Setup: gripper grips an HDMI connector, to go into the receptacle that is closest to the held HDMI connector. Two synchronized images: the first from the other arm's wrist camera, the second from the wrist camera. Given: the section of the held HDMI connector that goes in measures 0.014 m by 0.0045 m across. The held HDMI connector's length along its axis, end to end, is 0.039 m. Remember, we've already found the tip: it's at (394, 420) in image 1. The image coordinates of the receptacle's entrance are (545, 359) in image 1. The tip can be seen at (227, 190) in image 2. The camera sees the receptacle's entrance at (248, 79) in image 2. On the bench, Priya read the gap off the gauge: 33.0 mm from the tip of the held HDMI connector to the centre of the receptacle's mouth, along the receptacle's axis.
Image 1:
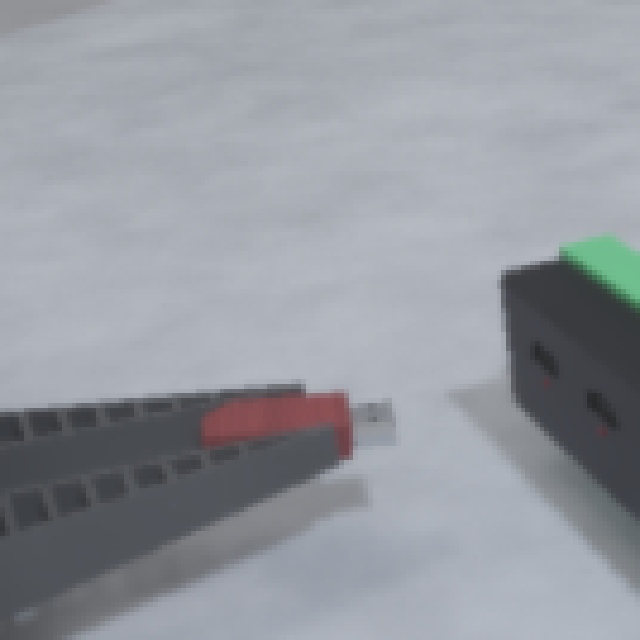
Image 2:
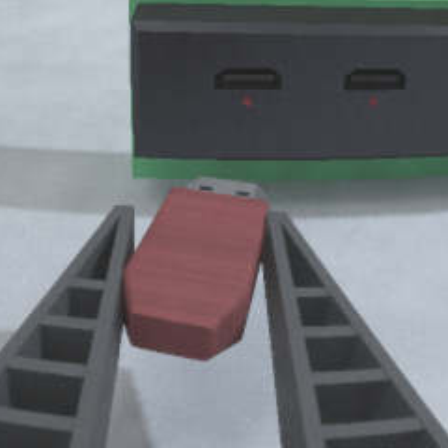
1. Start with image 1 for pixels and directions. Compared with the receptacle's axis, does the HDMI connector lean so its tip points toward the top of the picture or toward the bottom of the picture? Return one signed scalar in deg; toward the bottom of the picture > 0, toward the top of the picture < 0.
+9.0
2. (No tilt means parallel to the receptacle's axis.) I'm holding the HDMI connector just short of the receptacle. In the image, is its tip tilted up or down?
Down
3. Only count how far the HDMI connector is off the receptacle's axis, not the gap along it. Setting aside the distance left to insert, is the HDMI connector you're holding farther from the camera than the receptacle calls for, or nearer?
Farther
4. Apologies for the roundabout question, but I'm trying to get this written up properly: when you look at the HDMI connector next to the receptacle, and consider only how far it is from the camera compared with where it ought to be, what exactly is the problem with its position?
It's too far from the camera
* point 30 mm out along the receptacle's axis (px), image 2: (260, 145)
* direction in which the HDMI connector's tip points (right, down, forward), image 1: [0.97, -0.09, 0.21]
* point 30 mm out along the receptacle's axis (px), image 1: (411, 394)
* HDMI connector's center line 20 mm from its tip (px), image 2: (203, 254)
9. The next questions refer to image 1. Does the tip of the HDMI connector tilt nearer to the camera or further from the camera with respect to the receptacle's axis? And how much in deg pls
9.3° nearer
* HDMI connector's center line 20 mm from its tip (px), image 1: (296, 429)
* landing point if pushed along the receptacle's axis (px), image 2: (222, 109)
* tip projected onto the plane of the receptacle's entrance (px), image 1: (538, 382)
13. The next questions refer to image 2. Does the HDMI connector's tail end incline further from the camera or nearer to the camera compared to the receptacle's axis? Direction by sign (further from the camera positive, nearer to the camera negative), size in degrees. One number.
-6.1
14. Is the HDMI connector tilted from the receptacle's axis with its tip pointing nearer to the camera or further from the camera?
further
